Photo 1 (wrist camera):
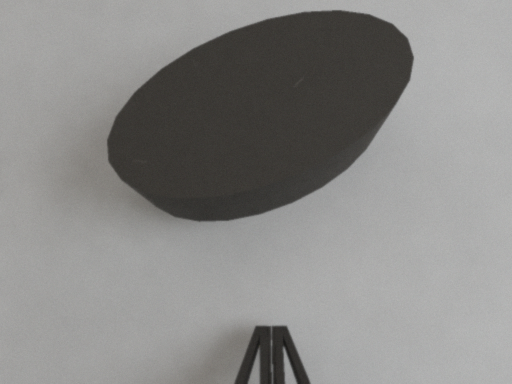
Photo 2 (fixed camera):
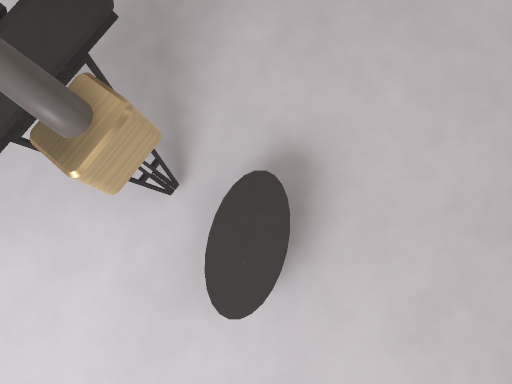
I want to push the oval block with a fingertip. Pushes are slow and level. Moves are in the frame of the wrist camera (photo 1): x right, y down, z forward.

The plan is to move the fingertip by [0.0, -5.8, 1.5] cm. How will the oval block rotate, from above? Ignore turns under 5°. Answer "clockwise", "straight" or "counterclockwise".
straight

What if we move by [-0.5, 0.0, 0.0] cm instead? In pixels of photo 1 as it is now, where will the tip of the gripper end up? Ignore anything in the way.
[255, 329]

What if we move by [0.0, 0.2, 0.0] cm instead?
[271, 336]
